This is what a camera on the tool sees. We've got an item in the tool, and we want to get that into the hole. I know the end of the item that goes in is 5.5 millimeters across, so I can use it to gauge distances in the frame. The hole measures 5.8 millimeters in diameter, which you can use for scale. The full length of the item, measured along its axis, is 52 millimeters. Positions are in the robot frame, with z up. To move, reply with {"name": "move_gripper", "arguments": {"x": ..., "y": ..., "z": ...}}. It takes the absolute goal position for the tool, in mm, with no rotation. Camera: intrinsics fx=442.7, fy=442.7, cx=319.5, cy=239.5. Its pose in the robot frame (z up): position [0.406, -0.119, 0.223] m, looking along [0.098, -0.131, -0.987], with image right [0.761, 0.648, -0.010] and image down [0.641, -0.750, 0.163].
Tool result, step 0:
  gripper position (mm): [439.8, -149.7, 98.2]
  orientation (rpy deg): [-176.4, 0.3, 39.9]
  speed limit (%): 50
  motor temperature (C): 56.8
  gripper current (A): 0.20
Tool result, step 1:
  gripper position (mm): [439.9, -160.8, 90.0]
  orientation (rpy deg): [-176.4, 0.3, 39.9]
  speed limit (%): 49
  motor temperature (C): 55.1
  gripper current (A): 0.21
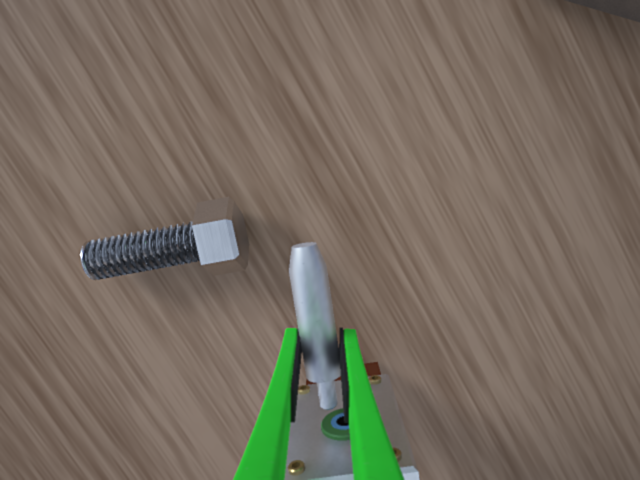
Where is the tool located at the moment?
[439.9, -160.8, 90.0]

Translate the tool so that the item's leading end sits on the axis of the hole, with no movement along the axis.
{"name": "move_gripper", "arguments": {"x": 442.8, "y": -157.5, "z": 92.3}}

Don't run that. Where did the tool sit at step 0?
[439.8, -149.7, 98.2]

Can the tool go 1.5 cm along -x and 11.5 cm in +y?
{"name": "move_gripper", "arguments": {"x": 424.9, "y": -45.8, "z": 90.0}}
